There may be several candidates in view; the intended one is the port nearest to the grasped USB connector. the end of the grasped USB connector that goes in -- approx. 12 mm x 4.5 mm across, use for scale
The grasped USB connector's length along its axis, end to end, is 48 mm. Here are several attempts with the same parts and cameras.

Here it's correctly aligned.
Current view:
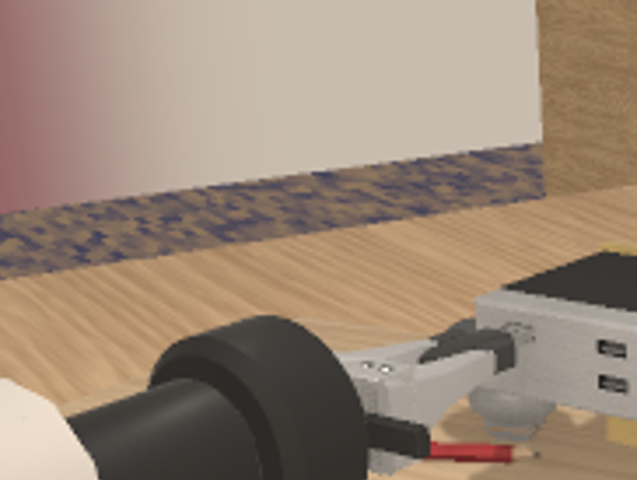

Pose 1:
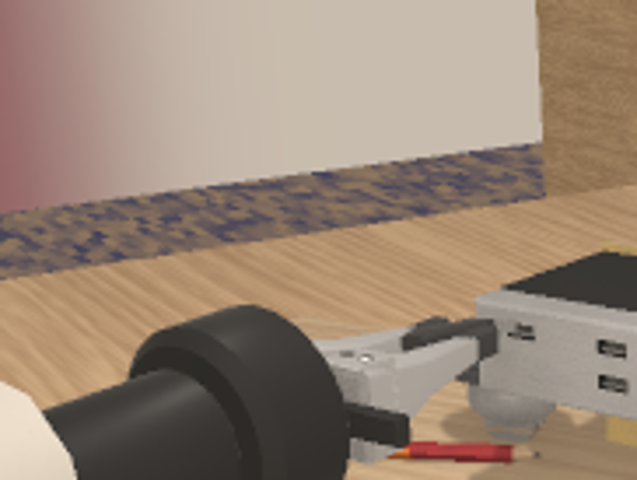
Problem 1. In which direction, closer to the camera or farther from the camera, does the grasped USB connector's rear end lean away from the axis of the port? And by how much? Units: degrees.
Closer, 2.5°

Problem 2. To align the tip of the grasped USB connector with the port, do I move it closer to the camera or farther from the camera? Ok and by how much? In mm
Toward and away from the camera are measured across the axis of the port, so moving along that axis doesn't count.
Closer, 4 mm
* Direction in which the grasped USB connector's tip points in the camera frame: [0.54, -0.19, 0.82]

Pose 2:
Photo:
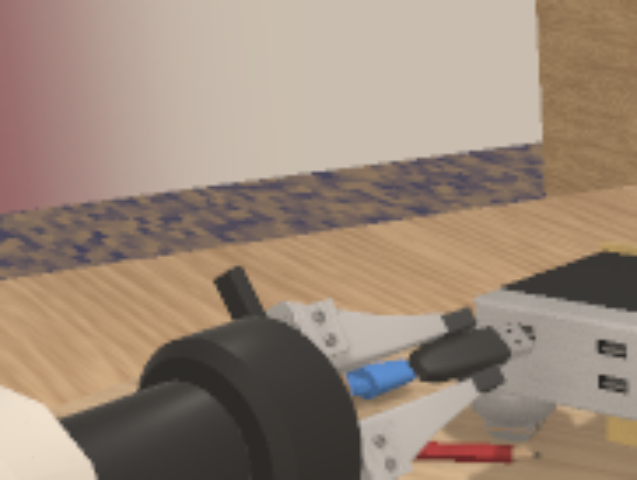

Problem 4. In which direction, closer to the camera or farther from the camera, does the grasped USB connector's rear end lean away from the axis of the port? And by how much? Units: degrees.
Farther, 7.3°

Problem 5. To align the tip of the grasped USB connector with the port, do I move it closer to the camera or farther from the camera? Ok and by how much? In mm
Farther, 7 mm
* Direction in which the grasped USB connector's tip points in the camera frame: [0.66, -0.26, 0.71]

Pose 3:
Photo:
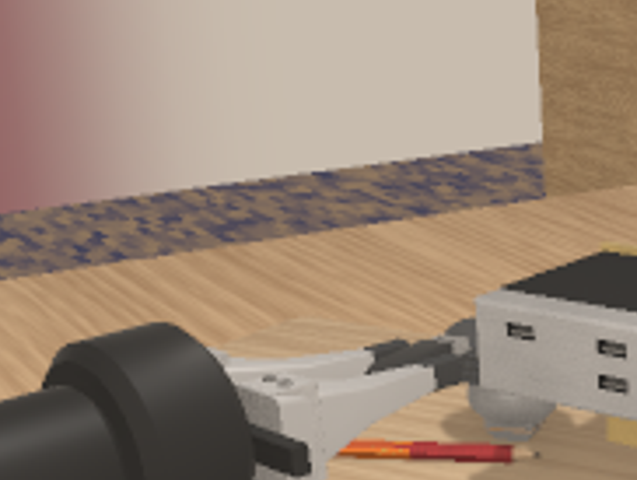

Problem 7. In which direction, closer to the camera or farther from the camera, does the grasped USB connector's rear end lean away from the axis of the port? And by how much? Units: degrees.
Closer, 9.7°

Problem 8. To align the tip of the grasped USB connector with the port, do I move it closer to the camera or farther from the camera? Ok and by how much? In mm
Closer, 2 mm
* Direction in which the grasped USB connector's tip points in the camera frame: [0.38, -0.32, 0.87]

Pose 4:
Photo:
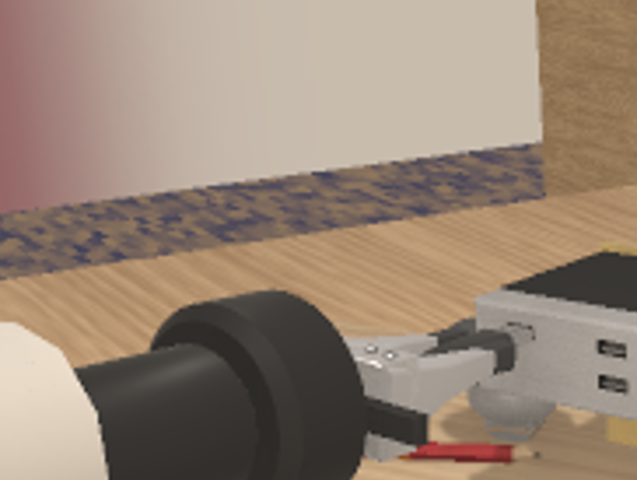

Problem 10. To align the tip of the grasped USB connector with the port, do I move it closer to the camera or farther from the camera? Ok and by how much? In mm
0 mm
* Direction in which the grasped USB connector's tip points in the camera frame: [0.54, -0.30, 0.79]

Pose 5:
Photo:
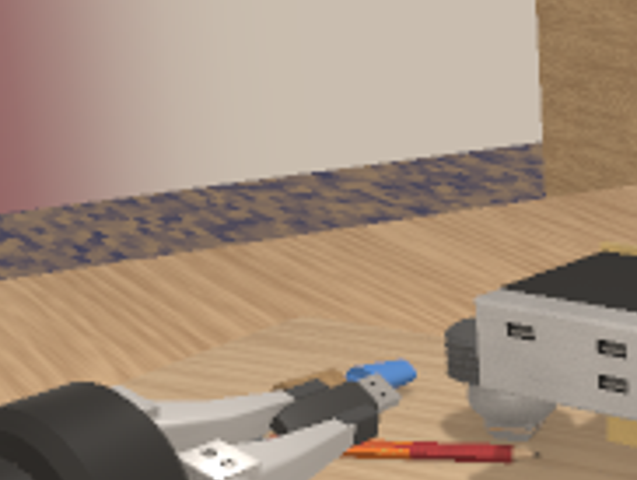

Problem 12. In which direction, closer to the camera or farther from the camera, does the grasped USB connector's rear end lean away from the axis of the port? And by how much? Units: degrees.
Closer, 0.3°

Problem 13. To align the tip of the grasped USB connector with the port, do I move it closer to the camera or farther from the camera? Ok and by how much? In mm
0 mm
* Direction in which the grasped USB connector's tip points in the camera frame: [0.53, -0.31, 0.79]
